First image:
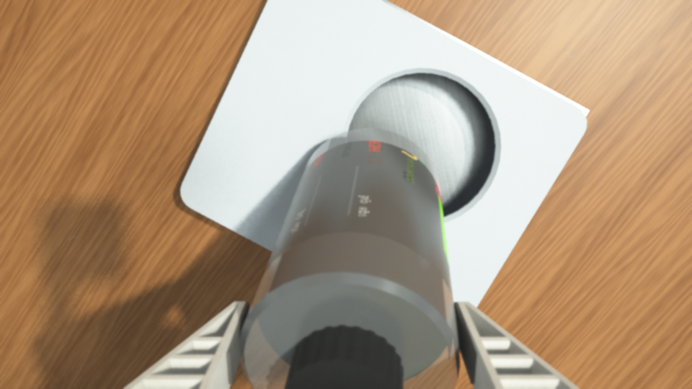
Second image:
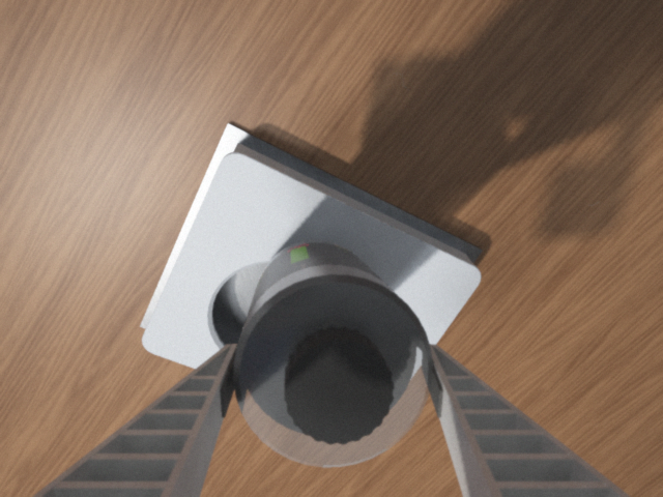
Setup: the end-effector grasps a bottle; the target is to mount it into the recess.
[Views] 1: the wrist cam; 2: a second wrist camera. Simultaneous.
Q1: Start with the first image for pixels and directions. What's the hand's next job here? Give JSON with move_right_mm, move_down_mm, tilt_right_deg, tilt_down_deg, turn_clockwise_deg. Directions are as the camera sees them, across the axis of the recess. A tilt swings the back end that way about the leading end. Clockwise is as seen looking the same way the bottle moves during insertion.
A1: {"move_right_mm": 22.0, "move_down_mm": -17.7, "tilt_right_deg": 1, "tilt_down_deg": -17, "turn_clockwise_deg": 0}
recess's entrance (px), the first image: (420, 149)
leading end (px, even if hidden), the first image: (370, 191)
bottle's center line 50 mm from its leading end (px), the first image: (361, 254)
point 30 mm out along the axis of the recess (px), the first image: (424, 156)
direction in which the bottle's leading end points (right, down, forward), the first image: [0.09, -0.46, 0.88]
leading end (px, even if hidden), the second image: (315, 298)
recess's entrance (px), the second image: (274, 320)
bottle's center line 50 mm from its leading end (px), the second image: (322, 325)
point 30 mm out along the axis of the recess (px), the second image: (272, 353)
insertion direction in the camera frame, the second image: [-0.07, -0.41, 0.91]
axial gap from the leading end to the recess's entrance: 8.5 mm
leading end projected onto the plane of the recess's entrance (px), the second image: (314, 289)
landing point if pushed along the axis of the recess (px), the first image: (370, 187)
